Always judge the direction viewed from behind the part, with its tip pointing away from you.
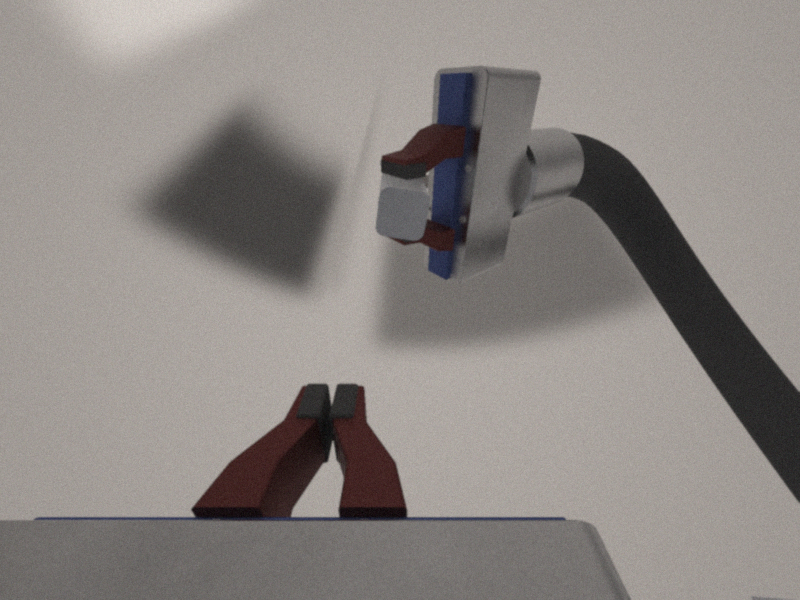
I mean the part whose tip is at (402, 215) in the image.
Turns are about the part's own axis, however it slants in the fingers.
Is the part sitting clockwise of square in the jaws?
no
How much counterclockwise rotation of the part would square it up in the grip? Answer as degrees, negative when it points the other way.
-9
